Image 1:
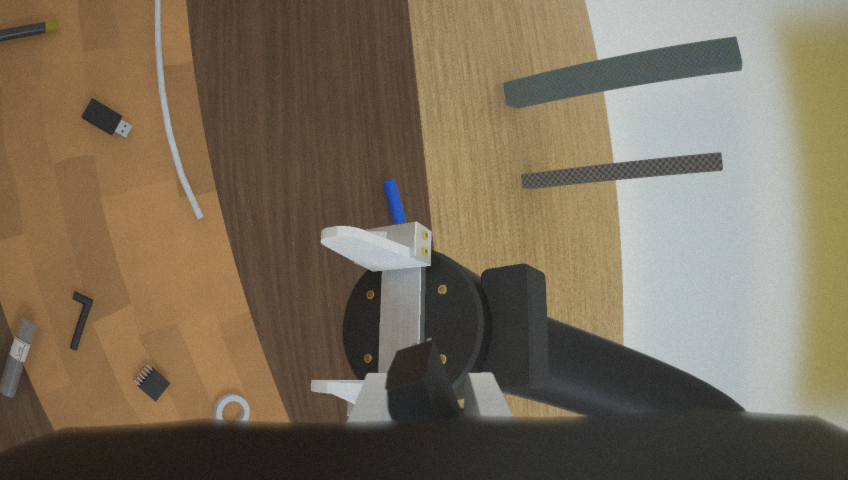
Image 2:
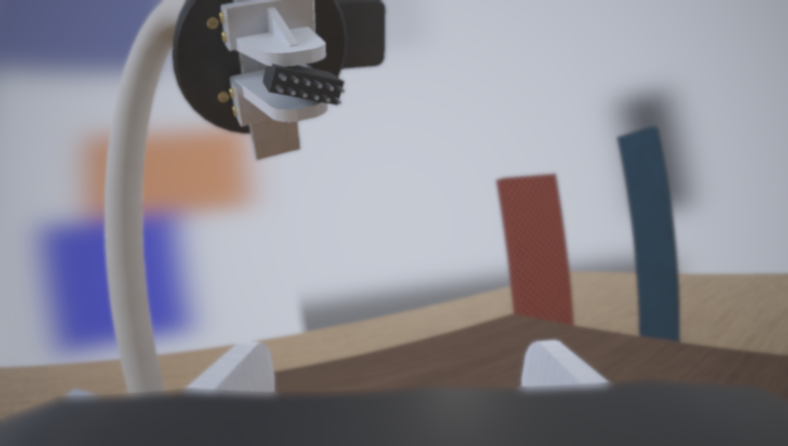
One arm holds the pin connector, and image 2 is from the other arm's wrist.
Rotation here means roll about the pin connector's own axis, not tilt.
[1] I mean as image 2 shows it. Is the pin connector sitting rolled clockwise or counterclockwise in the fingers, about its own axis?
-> Clockwise

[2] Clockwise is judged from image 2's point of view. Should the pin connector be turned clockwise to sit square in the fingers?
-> No

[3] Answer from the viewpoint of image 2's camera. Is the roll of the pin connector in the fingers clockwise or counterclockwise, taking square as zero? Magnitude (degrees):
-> Clockwise, 21 degrees
